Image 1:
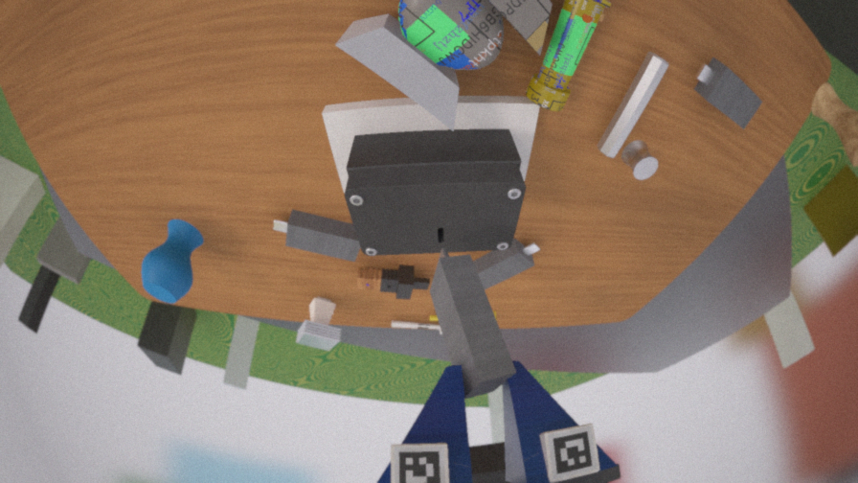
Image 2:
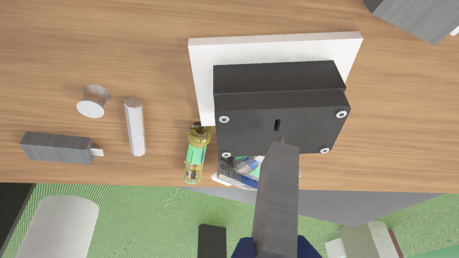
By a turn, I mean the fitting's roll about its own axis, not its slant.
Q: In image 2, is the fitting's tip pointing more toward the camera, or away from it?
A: Away
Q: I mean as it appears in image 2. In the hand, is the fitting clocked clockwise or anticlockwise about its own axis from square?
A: Clockwise
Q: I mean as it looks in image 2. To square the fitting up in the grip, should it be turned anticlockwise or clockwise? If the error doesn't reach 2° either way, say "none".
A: Anticlockwise
